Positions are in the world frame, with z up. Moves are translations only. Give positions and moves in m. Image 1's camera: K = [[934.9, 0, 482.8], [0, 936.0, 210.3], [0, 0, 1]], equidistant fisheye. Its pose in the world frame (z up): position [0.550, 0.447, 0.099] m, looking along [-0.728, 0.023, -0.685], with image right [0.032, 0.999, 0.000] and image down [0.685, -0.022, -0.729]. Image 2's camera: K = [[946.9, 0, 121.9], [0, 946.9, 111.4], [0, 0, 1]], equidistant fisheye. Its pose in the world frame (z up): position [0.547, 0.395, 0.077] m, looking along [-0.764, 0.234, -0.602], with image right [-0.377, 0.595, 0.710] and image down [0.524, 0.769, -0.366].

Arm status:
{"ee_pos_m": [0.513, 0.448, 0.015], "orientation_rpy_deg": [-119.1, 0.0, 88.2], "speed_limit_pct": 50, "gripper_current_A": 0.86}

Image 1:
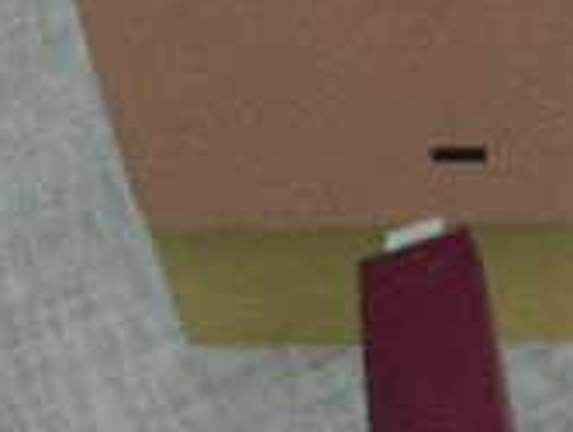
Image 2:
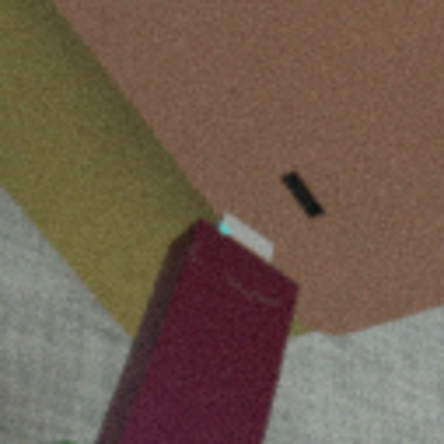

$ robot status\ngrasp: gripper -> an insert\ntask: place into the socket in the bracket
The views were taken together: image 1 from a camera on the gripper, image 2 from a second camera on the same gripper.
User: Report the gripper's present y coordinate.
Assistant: 0.448

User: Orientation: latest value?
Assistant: [-119.1, 0.0, 88.2]
